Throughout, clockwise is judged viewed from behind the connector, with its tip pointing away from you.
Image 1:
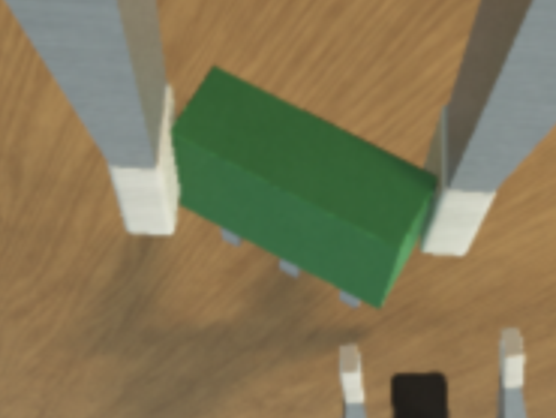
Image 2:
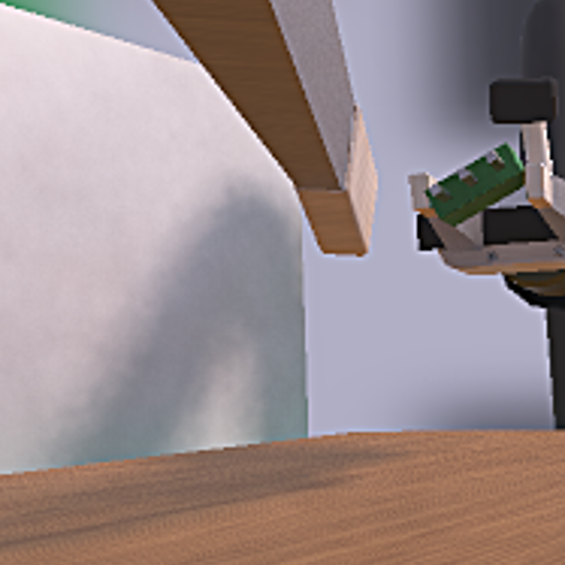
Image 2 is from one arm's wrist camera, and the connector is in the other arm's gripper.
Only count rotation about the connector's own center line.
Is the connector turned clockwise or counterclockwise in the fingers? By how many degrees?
Clockwise, 25.4°
